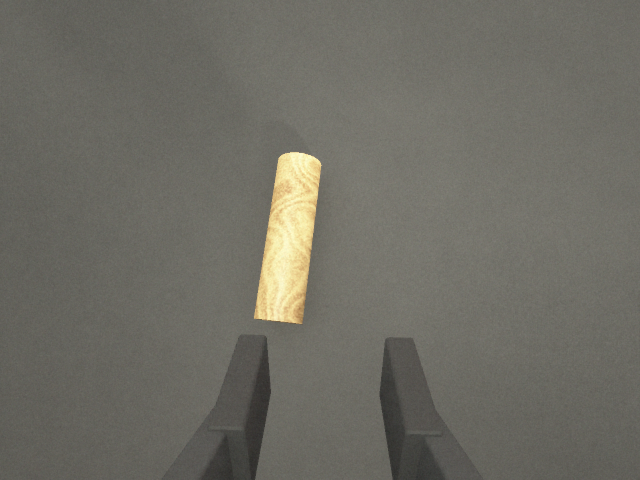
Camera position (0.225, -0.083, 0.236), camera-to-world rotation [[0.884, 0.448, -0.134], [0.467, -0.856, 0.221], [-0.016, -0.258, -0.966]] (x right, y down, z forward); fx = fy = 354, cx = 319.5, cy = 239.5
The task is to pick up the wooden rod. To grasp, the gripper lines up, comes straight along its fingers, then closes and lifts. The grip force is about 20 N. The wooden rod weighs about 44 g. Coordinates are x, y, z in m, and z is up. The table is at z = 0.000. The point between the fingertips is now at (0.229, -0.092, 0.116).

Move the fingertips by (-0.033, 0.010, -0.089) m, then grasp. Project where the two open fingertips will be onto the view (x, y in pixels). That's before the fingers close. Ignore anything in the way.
(251, 308) and (313, 309)

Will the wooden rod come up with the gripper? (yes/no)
no

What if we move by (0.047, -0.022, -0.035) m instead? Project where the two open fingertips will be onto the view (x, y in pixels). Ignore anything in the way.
(361, 470) and (455, 472)

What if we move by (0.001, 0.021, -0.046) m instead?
(309, 314) and (388, 316)

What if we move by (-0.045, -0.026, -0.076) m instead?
(193, 356) and (260, 357)

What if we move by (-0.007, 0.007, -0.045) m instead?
(279, 334) and (359, 336)
